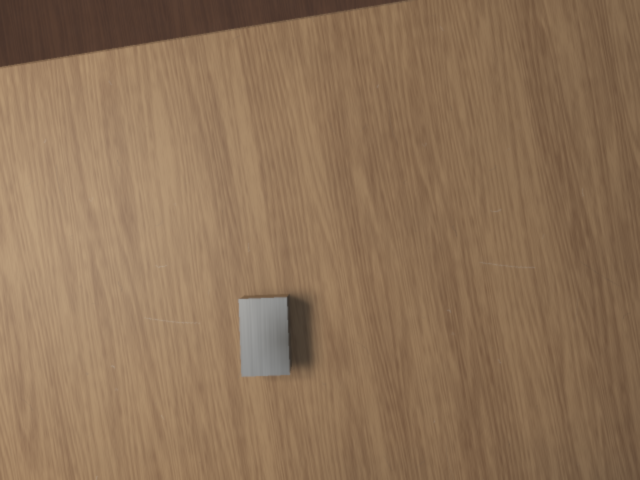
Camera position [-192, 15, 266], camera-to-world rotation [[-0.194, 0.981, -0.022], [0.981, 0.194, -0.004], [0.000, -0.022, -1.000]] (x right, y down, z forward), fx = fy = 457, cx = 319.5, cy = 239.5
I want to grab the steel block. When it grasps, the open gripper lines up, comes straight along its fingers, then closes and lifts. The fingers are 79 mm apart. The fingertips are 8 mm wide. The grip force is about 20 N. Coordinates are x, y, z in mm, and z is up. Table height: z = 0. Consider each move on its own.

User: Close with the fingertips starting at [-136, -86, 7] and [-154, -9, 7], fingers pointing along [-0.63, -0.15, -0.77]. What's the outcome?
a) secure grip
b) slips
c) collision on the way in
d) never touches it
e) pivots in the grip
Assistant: c

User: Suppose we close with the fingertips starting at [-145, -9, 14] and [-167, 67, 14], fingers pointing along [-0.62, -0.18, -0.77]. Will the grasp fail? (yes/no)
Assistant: yes

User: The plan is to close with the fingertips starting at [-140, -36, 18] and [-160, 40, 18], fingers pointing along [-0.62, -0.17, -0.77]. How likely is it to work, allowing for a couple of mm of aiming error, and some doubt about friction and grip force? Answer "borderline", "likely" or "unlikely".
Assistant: borderline

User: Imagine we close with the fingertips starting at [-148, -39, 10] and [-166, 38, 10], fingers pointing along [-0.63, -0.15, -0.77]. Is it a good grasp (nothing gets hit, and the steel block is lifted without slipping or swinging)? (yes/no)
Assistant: yes

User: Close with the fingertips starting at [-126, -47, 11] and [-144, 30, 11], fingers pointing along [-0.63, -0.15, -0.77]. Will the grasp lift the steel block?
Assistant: Yes

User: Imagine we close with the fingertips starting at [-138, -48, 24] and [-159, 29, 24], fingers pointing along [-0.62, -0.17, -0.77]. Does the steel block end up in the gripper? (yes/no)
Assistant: no

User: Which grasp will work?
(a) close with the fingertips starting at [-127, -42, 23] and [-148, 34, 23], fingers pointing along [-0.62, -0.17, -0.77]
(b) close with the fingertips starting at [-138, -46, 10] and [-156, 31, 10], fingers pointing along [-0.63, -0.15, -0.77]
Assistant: (b)

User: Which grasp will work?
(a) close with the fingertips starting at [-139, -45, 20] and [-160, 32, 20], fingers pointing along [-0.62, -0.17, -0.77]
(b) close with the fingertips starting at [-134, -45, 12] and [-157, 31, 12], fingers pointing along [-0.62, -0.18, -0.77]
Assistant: (b)

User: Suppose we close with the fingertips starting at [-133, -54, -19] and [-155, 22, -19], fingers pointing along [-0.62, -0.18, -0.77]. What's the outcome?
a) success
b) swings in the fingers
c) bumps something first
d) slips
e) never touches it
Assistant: c
